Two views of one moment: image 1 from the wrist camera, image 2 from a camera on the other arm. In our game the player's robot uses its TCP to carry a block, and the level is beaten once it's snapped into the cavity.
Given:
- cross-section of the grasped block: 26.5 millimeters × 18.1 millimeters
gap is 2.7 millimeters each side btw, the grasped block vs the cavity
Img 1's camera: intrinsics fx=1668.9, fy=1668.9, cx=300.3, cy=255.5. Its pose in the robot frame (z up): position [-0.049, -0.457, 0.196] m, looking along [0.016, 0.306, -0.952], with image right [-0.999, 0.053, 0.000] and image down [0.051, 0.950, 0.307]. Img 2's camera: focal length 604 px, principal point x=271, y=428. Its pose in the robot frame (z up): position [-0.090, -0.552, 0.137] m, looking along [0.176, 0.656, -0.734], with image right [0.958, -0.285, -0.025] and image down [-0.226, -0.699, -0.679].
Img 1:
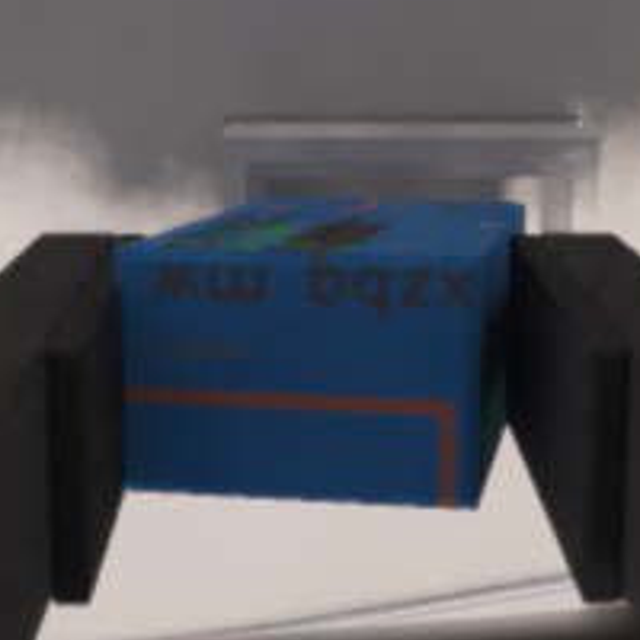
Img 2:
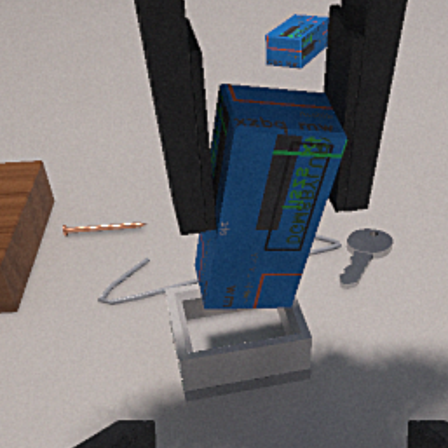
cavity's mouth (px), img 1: x=409, y=285
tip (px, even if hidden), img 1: x=397, y=286
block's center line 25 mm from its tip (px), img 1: x=359, y=319
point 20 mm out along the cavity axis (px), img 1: x=421, y=326
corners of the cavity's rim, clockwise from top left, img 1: x=264, y=180, x=556, y=180, x=550, y=387, x=265, y=387
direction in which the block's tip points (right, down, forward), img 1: [0.19, -0.10, 0.98]
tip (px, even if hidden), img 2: x=242, y=288
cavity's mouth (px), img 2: x=236, y=312
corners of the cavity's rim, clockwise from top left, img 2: x=181, y=296, x=275, y=281, x=293, y=329, x=192, y=347
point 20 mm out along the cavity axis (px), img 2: x=233, y=262
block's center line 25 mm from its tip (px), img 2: x=258, y=220
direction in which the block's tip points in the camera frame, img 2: [-0.21, 0.54, 0.81]
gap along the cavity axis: 0.0114 m
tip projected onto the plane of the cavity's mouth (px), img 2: x=243, y=316
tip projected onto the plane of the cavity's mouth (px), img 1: x=391, y=265
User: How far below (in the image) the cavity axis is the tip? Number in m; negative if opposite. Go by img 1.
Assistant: -0.0022
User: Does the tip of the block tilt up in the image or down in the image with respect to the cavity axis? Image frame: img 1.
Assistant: down
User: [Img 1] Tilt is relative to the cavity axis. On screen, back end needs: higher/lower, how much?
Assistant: Lower, 4.7°
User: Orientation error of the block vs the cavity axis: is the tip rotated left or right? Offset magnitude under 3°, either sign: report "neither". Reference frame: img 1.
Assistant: right
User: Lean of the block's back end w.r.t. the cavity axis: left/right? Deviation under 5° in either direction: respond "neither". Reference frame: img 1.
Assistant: left
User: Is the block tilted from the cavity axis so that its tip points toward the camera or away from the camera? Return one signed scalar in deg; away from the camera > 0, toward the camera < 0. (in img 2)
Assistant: 2.8
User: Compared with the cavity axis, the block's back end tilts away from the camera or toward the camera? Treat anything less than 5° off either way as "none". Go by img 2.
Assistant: none
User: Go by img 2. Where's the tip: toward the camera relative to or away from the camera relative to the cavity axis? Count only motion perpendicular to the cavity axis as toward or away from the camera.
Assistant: toward
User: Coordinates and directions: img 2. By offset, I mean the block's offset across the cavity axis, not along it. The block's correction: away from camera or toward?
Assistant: Away from the camera.
